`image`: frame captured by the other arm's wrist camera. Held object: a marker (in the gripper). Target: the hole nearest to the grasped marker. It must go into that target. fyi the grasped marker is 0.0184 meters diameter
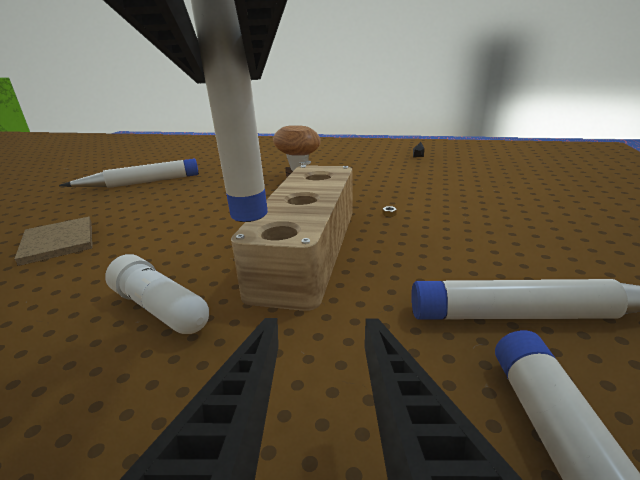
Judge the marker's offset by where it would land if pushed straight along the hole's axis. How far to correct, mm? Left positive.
-13.7 mm

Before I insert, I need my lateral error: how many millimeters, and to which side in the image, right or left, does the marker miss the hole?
13.7 mm, left

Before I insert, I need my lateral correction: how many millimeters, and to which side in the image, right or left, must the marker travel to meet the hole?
13.7 mm, right

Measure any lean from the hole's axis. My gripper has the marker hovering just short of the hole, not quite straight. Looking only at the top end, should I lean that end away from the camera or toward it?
Away from the camera.

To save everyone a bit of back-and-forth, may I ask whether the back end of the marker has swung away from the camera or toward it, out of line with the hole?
Toward

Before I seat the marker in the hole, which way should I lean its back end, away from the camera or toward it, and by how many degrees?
Away from the camera, by 2 degrees.
